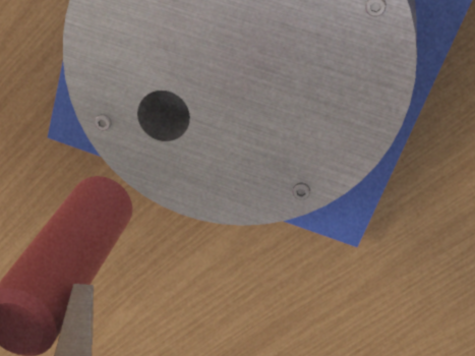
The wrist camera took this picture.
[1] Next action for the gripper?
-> It's lined up and straight, so push it straight in.
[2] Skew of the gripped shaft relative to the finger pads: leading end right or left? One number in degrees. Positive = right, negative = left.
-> 13
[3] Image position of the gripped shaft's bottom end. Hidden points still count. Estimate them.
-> (104, 201)
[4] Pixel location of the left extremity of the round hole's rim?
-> (137, 113)
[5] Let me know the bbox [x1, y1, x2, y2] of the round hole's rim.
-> [137, 90, 189, 141]
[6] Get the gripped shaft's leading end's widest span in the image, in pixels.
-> 47 px
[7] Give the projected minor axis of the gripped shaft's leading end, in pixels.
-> 40 px
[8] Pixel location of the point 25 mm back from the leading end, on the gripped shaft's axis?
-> (69, 250)
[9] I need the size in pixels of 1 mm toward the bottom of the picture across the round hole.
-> 3.1
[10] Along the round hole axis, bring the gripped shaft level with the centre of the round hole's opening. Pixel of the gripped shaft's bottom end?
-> (164, 116)
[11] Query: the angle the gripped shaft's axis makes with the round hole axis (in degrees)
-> 0°
